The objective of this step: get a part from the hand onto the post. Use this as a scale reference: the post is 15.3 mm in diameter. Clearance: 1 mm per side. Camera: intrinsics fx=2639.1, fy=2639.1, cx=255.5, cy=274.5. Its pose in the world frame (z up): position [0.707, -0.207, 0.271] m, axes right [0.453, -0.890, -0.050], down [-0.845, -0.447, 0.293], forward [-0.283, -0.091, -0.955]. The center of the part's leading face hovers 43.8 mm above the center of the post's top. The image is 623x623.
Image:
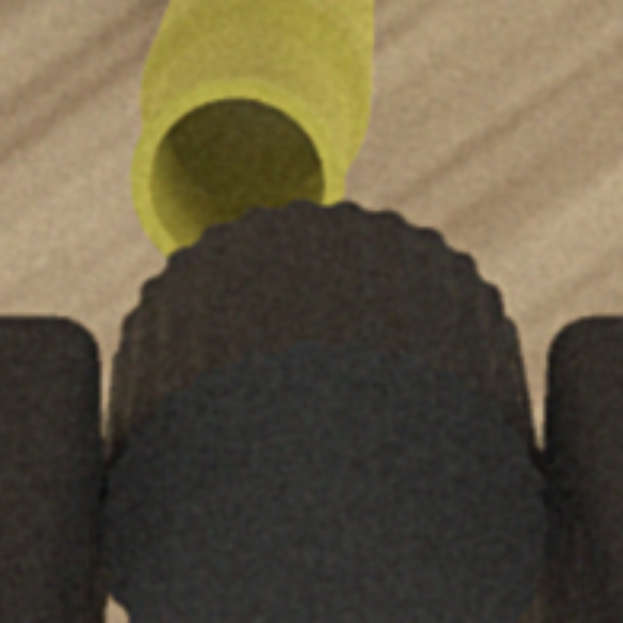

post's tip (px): [236, 183]
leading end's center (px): [317, 383]
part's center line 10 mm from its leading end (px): [321, 482]
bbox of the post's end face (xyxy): [129, 78, 344, 286]
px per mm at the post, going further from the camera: 13.6
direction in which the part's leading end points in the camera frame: [0.00, -0.48, 0.88]
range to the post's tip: 18.7 cm
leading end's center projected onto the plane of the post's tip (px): [334, 177]
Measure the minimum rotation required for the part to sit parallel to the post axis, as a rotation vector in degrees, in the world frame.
[-8, 9, 0]
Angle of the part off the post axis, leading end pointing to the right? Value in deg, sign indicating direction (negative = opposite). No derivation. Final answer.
-4.3
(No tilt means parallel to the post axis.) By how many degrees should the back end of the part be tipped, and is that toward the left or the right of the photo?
4.3°, toward the left.
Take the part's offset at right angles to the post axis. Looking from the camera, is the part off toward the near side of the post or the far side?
Near side
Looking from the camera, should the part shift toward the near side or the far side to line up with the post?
Far side
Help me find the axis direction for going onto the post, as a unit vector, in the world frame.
[0.00, 0.00, -1.00]
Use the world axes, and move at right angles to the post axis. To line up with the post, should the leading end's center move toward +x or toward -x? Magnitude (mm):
-x, 3.6 mm
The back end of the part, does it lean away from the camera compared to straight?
Yes
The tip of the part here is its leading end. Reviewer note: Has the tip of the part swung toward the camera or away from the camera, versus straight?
The tip has swung 10.9° toward the camera.
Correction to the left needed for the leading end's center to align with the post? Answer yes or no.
yes
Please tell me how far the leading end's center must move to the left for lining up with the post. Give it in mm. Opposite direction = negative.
6.8
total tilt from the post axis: 11.7°
